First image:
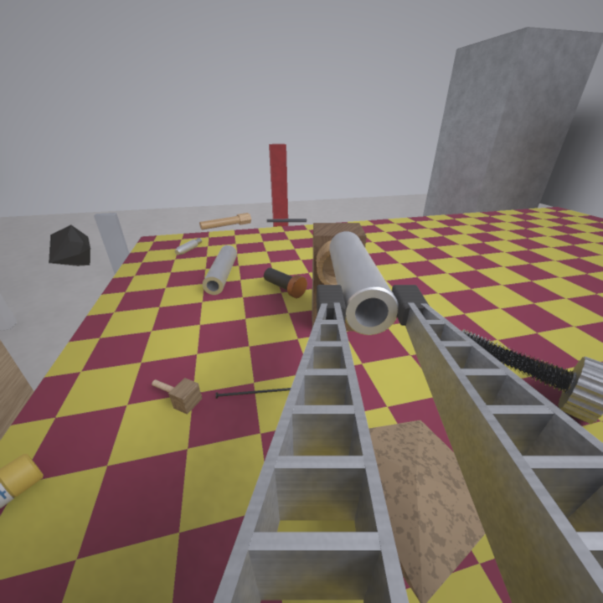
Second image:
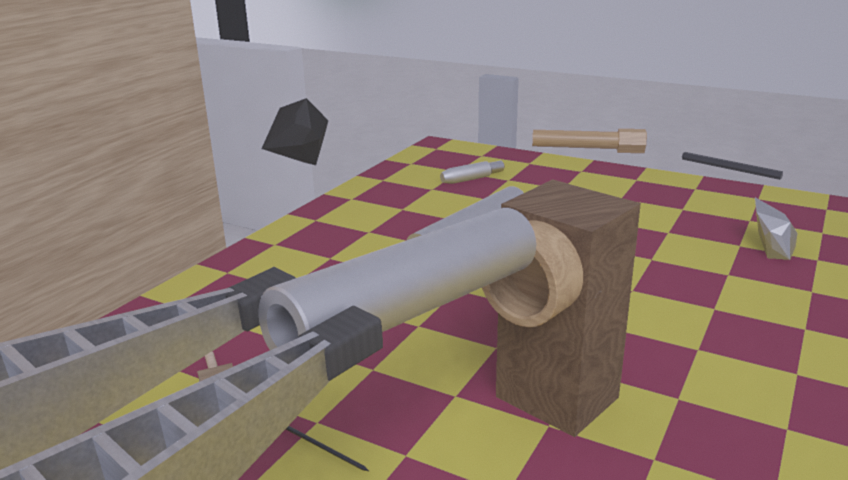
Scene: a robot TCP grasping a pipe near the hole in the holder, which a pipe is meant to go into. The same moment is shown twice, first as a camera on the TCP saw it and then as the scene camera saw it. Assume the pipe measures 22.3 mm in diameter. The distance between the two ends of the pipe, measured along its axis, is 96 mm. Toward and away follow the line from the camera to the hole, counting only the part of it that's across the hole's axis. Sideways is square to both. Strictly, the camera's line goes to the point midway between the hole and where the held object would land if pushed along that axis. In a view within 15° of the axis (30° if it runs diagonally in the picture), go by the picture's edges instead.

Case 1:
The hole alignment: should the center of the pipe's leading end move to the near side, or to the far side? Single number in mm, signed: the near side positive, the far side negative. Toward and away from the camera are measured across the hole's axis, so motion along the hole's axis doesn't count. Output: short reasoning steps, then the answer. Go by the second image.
The second image: tip at (509, 239), hole at (515, 281)
The first image: tip at (345, 247), hole at (341, 268)
Let g be the gap along the axis, d the offset away from the second image's camera, and s the offset downward in the second image
s ≈ -13.9 mm
In the second image it looks -5.8 mm out along the axis: 0.7 g + 0.72 d + 0.03 s = -5.8
In the first image it looks 6.4 mm across the axis (right is positive): -0.91 d + 0.42 s = 6.4
Solving: g = 6.1 mm, d = -13.4 mm
Answer: -13.4
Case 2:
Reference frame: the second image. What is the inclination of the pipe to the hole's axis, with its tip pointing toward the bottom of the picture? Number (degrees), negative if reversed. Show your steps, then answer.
Tip at (509, 239)
50 mm back along its center line: (407, 279)
If it were straight, that would be at (408, 292)
The difference has a component of 11.9 px toward the top of the picture
At about 3.33 px/mm, that's 11.9 / 3.33 = 3.6 mm
Its back end leans asin(3.6 / 50) = 4° that way, so its tip points toward the bottom of the picture
Answer: 4
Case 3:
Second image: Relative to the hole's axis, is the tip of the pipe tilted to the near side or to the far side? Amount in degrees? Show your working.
If it were straight, the pipe would be seen about 43° from end-on
It's seen about 41° from end-on
Its back end leans 43 - 41 = 2° to the near side, so its tip points to the far side
Answer: 2° to the far side
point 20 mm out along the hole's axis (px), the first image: (344, 281)
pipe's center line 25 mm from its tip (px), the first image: (349, 258)
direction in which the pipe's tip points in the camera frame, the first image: [0.01, -0.43, 0.90]
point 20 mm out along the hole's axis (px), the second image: (480, 302)
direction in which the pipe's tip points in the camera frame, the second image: [0.69, -0.24, 0.69]
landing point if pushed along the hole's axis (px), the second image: (519, 234)
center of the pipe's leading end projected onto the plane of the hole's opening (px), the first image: (344, 244)
